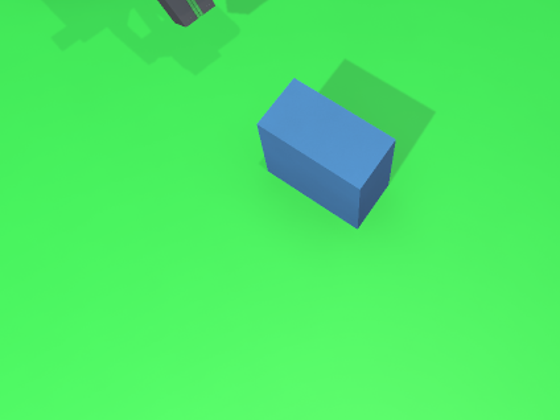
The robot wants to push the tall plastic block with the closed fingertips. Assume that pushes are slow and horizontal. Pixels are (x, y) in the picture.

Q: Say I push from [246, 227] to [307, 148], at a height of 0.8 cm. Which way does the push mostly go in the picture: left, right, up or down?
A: up

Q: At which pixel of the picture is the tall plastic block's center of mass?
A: [326, 156]

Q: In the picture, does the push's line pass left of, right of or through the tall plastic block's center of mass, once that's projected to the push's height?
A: Left of it

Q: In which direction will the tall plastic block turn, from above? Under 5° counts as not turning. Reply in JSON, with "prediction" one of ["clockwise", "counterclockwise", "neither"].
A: {"prediction": "clockwise"}
